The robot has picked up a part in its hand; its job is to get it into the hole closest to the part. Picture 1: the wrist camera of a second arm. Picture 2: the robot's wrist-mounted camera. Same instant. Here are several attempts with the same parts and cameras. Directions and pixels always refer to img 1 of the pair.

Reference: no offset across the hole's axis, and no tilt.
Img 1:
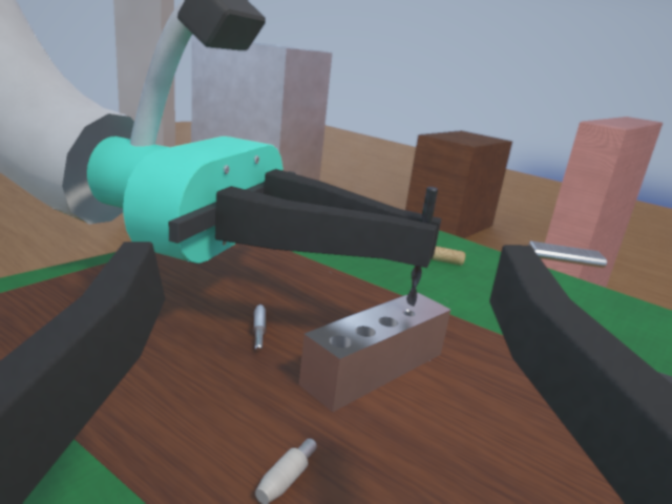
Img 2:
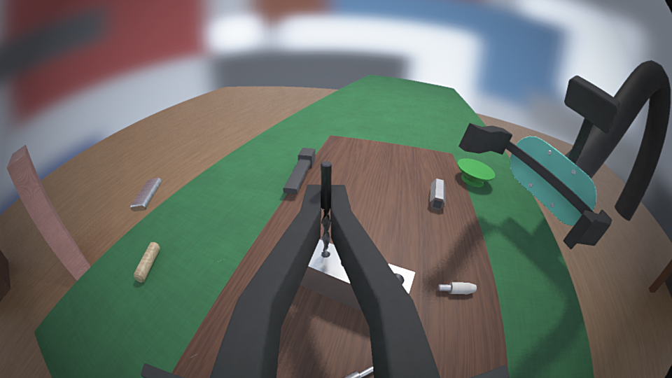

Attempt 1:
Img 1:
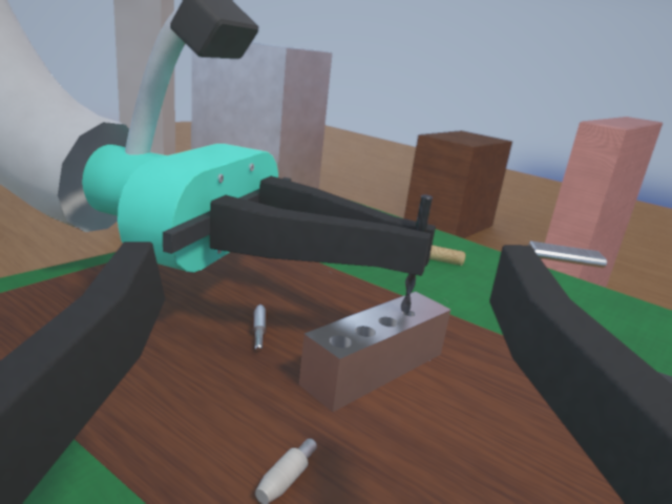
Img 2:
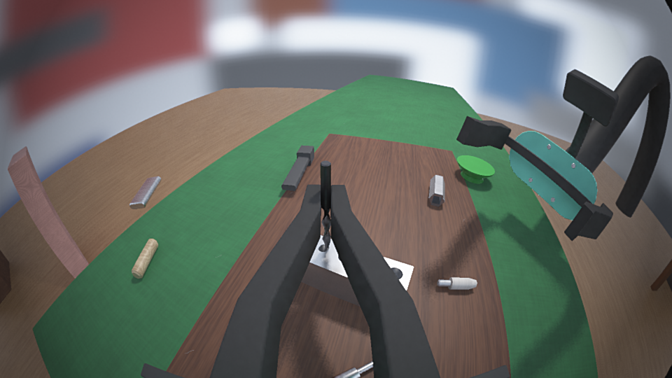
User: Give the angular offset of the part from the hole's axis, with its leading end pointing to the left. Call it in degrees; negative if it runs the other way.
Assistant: 0
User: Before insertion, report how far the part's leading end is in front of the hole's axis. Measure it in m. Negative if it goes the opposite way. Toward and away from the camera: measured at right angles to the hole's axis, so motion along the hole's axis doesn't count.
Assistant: 0.0022
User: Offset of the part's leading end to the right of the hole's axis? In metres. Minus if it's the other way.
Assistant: -0.0025
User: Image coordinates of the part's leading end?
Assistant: [404, 311]
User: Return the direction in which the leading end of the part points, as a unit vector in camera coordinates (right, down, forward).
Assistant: [-0.12, 0.92, 0.37]

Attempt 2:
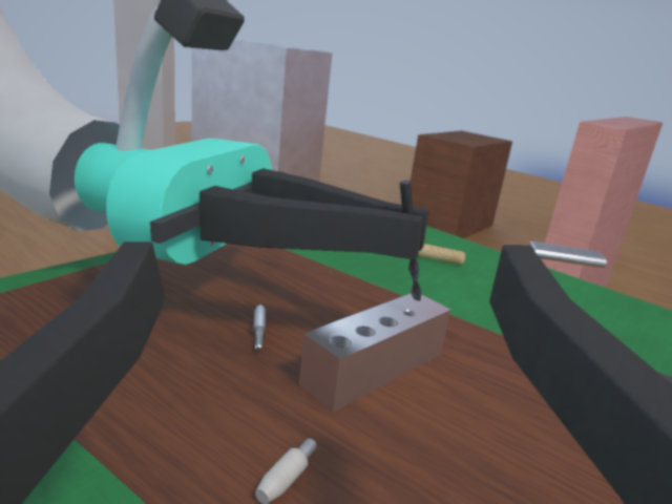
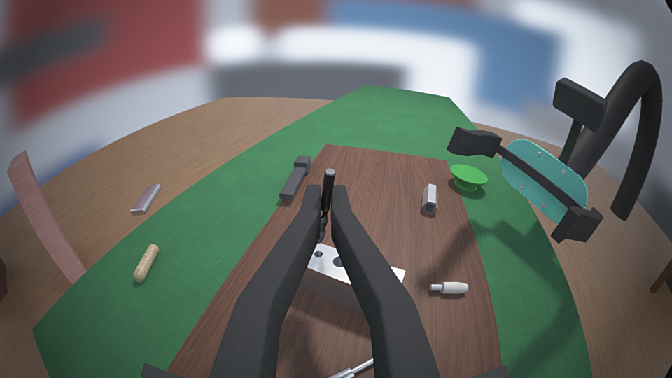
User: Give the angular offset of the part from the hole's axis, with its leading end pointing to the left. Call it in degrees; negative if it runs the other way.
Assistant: -15
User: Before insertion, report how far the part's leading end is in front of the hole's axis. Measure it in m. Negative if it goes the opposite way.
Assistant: 0.0019
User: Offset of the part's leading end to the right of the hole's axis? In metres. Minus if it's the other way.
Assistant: 0.0028
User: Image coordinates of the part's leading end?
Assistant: [416, 299]
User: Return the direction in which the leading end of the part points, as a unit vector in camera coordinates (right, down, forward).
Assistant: [0.15, 0.92, 0.37]

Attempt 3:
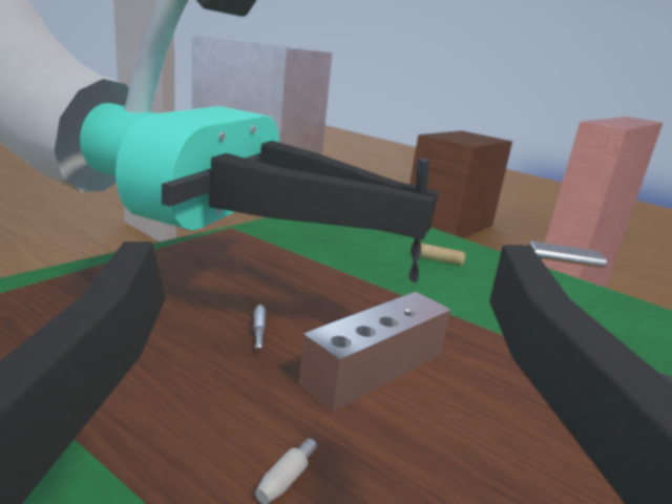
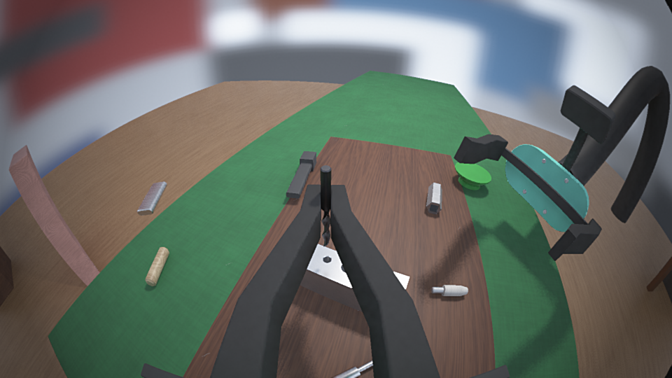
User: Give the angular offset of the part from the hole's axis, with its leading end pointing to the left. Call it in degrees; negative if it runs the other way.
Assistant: -5
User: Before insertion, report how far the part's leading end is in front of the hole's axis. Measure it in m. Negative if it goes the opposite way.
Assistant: -0.0010
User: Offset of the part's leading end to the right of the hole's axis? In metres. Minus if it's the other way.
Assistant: -0.0008
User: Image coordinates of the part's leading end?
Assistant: [413, 281]
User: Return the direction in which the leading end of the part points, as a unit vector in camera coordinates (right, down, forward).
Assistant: [-0.02, 0.94, 0.34]
